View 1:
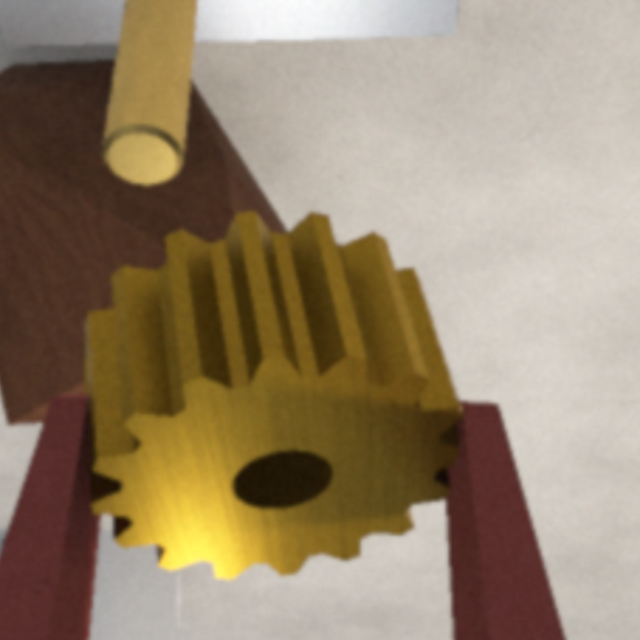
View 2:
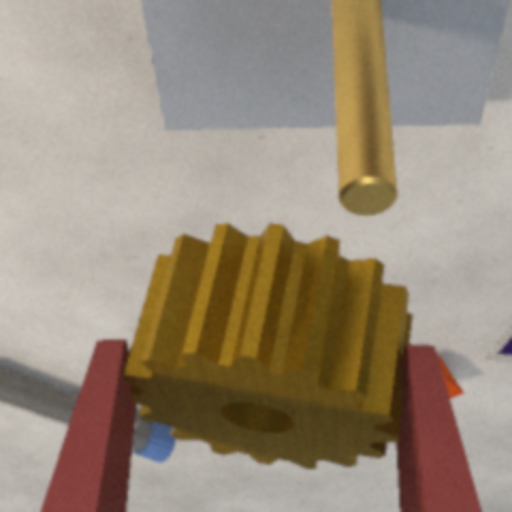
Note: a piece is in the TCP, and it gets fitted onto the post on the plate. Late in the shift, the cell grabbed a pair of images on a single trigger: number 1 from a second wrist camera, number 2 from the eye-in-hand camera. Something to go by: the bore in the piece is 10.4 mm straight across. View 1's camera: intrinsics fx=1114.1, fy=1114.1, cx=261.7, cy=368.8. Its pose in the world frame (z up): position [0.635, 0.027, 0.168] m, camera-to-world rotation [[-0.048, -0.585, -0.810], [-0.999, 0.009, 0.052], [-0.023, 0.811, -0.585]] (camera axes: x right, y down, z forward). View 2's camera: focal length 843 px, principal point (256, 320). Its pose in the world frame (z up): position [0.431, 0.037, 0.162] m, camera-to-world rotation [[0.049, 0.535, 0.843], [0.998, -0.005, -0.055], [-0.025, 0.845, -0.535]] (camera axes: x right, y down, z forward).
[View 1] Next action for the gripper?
Swing the piece's tail end 8.9 deg left and 5.2 deg away from the camera, pivoting on its leading end. Move the piece 15.0 mm left and 3.4 mm toward the camera. Then push it straight on.

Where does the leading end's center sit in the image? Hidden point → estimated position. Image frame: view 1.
(256, 340)

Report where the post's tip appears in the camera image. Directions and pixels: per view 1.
(142, 159)

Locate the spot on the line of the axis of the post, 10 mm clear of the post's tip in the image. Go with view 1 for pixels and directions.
(135, 219)

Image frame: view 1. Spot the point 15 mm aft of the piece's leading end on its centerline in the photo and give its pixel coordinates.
(276, 447)

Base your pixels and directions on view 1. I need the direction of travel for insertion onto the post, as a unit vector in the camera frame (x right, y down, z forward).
[0.02, -0.81, 0.58]

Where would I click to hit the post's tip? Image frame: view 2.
(368, 200)

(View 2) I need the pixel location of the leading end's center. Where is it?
(281, 299)

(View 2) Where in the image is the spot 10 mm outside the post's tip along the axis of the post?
(371, 247)

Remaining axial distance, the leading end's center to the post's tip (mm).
23.7 mm

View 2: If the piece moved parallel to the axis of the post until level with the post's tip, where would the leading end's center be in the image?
(282, 179)

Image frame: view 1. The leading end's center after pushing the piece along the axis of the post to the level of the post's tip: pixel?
(261, 189)
